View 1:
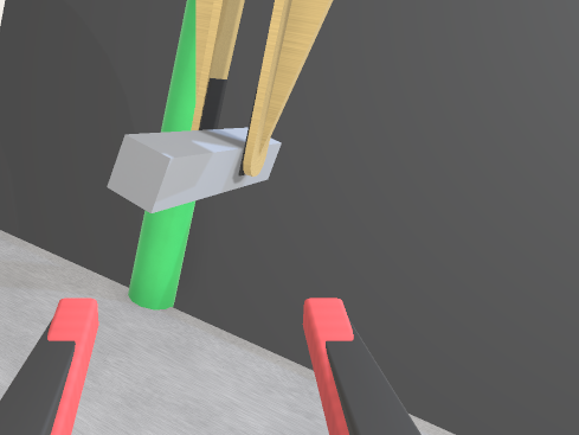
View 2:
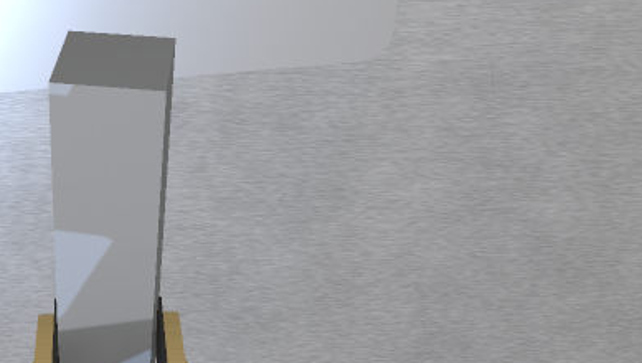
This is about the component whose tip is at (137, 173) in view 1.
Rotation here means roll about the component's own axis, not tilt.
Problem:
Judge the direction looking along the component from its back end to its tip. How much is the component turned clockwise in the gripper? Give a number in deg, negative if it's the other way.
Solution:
-9
